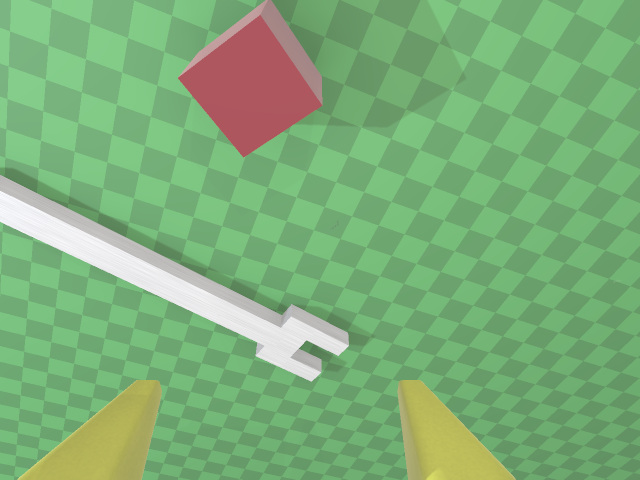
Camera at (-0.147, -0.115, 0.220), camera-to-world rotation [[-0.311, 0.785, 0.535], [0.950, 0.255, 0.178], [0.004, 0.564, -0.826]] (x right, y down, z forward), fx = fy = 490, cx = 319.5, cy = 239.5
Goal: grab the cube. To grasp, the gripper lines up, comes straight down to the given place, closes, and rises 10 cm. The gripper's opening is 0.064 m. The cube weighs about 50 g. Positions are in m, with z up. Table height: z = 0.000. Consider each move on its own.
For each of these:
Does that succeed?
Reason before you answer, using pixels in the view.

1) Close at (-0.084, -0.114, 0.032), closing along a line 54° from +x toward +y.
Open fingertips: (214, 22) and (319, 156)
Their height above the table: 0.032 m
Way in: clear.
The fingers overlap it by 0.007 m from their tips.
Width at the pads: 0.038 m
Once gripped, the pads press on it head-on.
Weight: about 50 g
Center of mass: (256, 77), 0.004 m horizontally from the middle of where it's gripped
The pads can hold that.
Answer: Yes.

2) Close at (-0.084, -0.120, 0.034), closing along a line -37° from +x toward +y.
Open fingertips: (191, 137) and (323, 41)
Their height above the table: 0.034 m
Way in: clear.
The fingers overlap it by 0.004 m from their tips.
Width at the pads: 0.037 m
Once gripped, the pads press on it head-on.
Weight: about 50 g
Center of mass: (256, 77), 0.001 m horizontally from the middle of where it's gripped
The pads can hold that.
Answer: Yes.

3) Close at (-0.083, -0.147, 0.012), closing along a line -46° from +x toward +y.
Open fingertips: (131, 89) and (263, 18)
Their height above the table: 0.012 m
Way in: a finger hits the cube at (262, 38).
Answer: No.

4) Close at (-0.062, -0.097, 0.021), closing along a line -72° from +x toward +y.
Open fingertips: (224, 144) and (372, 144)
Their height above the table: 0.021 m
Way in: clear.
The fingers overlap it by 0.018 m from their tips.
They only catch its edge, so the first finger pushes it aside.
Answer: No.

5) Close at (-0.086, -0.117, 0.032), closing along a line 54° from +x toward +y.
Open fingertips: (205, 11) and (313, 148)
Their height above the table: 0.032 m
Way in: clear.
The fingers overlap it by 0.006 m from their tips.
Width at the pads: 0.038 m
Once gripped, the pads press on it head-on.
Weight: about 50 g
Center of mass: (256, 77), 0.004 m horizontally from the middle of where it's gripped
The pads can hold that.
Answer: Yes.
